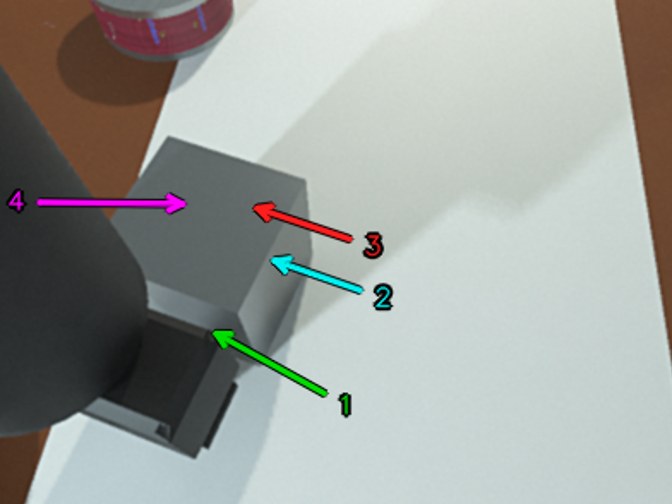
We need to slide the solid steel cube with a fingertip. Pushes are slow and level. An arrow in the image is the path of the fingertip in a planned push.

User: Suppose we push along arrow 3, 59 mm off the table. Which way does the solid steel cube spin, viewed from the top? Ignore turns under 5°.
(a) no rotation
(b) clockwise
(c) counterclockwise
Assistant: c
